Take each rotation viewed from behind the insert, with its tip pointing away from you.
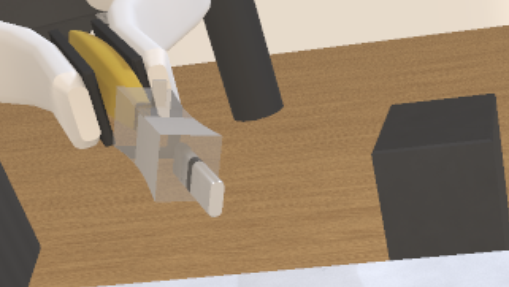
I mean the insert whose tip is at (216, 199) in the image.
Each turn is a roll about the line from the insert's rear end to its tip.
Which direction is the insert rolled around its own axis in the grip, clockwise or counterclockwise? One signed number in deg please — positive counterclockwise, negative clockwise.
19
